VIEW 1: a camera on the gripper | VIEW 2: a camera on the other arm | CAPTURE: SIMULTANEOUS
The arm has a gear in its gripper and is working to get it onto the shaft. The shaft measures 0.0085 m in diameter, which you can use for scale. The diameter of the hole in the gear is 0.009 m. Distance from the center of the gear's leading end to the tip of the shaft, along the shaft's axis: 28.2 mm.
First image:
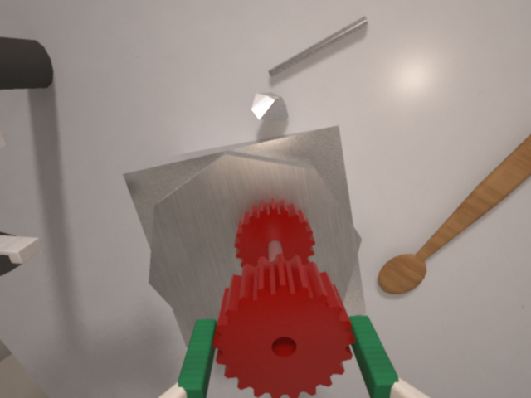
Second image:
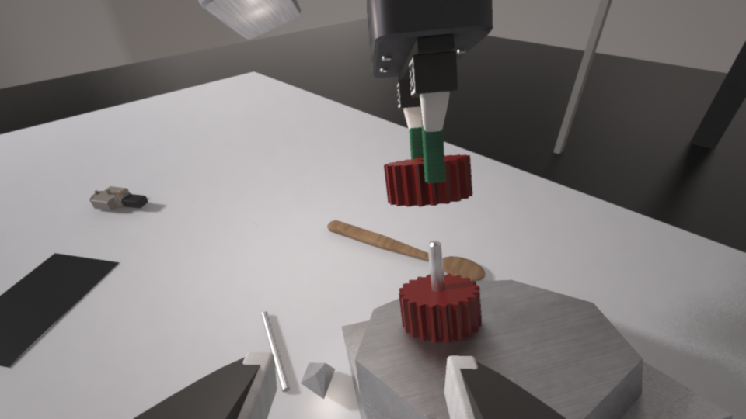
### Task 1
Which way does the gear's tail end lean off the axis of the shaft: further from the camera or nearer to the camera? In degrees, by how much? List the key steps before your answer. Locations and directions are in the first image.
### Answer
If it were straight, the gear would be seen about 37° from end-on
It's seen about 37° from end-on
Its tail end leans 37 - 37 = 0°
Answer: 0°
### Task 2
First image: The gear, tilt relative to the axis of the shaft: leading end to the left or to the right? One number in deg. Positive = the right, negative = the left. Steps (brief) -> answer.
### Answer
Leading end at x=280, y=306
20 mm back along its center line: x=283, y=340
If it were straight, that would be at x=283, y=340
The difference has a component of 0.0 px to the left
At about 2.68 px/mm, that's 0.0 / 2.68 = 0.0 mm
Its tail end leans asin(0.0 / 20) = 0° that way
Answer: 0
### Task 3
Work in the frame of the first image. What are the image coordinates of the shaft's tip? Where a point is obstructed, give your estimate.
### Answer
x=277, y=273
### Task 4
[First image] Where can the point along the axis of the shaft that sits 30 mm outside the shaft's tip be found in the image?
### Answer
x=280, y=309
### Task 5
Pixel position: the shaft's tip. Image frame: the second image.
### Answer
x=434, y=241
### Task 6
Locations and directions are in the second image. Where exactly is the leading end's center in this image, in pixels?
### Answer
x=429, y=197
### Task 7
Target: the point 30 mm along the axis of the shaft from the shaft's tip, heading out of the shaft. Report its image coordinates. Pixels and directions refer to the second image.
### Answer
x=429, y=194
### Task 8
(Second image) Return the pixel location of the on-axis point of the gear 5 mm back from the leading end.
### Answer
x=428, y=189
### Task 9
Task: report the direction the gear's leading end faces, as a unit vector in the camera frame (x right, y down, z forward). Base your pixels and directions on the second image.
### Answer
[0.12, 0.97, 0.19]
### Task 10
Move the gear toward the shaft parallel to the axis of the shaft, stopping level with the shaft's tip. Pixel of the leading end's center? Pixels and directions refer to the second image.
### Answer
x=433, y=241
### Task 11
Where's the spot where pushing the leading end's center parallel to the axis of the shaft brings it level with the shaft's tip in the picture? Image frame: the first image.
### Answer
x=277, y=273
